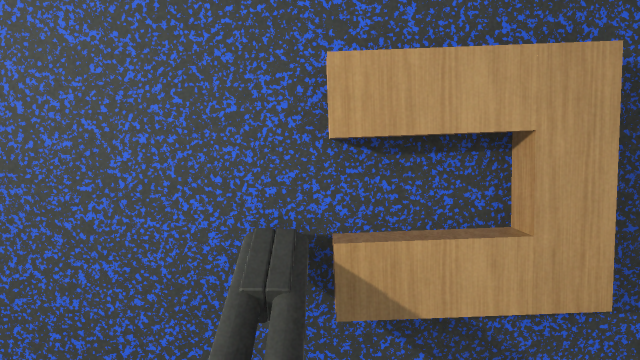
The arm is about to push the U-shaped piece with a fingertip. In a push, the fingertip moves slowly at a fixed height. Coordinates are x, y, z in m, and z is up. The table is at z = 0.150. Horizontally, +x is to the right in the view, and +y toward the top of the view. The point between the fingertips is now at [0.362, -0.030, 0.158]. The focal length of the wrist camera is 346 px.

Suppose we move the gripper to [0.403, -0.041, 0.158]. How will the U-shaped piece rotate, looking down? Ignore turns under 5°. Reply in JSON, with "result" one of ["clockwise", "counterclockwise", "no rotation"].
{"result": "counterclockwise"}
